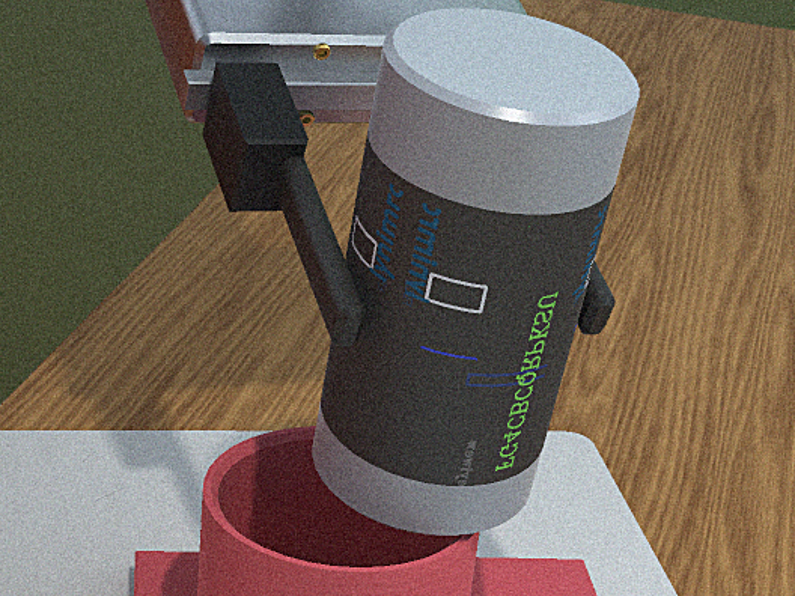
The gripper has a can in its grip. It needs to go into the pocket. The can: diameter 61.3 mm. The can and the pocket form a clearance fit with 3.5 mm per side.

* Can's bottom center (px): (421, 469)
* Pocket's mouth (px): (343, 494)
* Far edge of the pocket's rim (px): (352, 434)
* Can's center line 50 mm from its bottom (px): (455, 316)
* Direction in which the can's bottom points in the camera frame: [-0.16, 0.79, 0.59]
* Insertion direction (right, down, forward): [-0.09, 0.86, 0.50]
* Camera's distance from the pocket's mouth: 47.1 cm
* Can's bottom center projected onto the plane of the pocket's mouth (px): (419, 486)
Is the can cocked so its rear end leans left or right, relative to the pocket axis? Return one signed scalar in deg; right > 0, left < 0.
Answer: 4.3
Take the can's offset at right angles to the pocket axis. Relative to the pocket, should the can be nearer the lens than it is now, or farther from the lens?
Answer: Nearer
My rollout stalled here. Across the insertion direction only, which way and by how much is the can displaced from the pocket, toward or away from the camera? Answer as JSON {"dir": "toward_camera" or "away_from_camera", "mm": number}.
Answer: {"dir": "away_from_camera", "mm": 8.9}
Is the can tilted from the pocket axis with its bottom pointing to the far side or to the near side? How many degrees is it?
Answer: Far side, 6.2 deg
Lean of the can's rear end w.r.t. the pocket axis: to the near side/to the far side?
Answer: Near side
